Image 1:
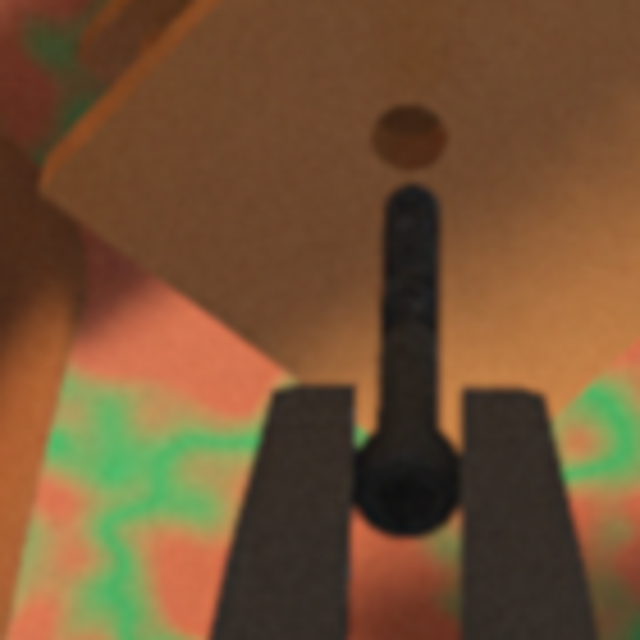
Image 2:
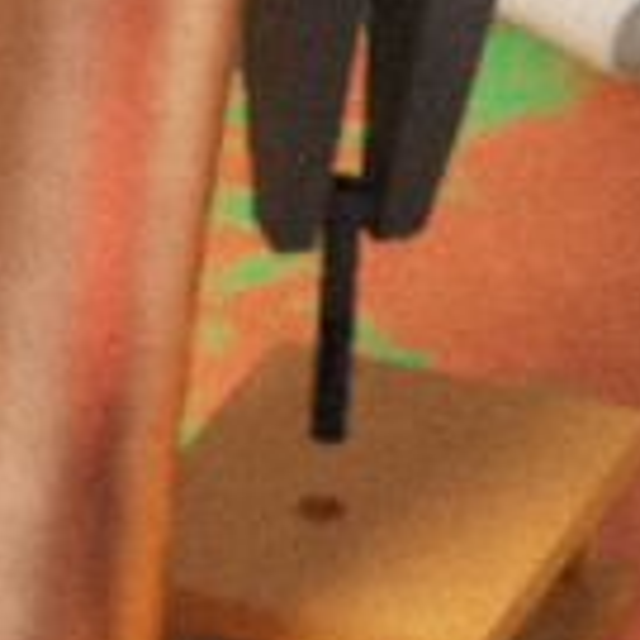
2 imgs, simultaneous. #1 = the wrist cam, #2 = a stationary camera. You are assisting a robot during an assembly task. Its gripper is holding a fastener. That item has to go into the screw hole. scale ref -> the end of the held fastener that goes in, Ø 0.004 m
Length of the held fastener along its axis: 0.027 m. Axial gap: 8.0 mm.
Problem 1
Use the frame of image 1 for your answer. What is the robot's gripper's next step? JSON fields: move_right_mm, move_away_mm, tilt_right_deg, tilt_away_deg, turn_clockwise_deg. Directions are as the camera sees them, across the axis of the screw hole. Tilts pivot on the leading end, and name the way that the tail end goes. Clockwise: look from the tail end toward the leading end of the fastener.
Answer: {"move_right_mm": -0.3, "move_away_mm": 0.0, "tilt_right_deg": 0, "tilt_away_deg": 0, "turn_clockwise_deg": 0}
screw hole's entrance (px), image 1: (409,138)
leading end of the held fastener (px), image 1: (412,207)
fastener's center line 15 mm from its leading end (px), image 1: (409,356)
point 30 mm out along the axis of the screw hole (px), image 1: (402,437)
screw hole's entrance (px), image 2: (320,509)
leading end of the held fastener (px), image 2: (328,436)
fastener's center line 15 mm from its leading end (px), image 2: (337,298)
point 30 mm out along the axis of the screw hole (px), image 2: (338,233)
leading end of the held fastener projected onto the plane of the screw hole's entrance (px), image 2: (323,508)
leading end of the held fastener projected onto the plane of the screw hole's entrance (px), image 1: (413,138)
